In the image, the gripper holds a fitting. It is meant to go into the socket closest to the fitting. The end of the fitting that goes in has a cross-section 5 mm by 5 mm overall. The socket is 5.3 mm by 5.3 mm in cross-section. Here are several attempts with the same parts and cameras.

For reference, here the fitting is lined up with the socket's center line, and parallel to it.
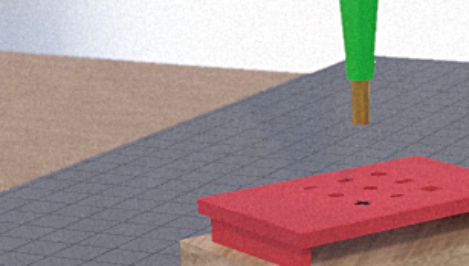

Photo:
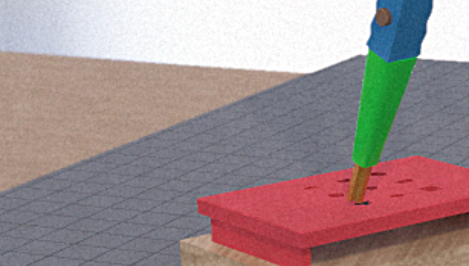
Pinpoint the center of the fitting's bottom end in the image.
(355, 198)

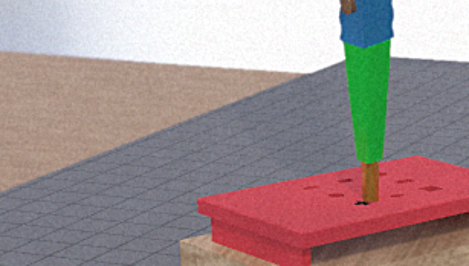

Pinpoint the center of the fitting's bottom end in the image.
(370, 199)

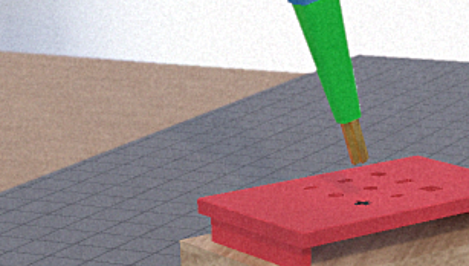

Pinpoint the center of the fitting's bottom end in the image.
(360, 161)

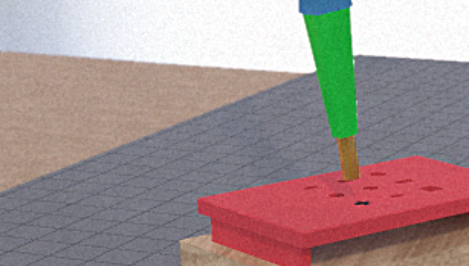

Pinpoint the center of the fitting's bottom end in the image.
(351, 178)

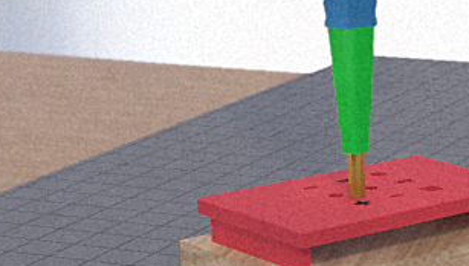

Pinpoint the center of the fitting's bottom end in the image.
(357, 196)

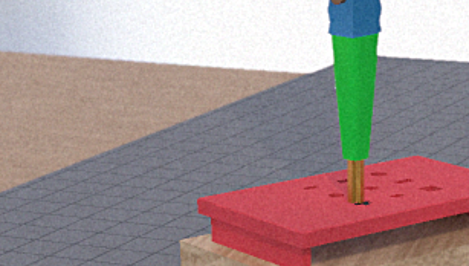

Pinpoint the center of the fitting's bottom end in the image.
(356, 201)

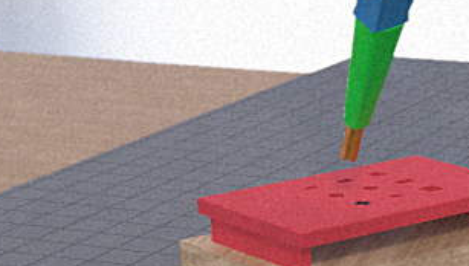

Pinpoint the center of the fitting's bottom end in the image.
(348, 156)
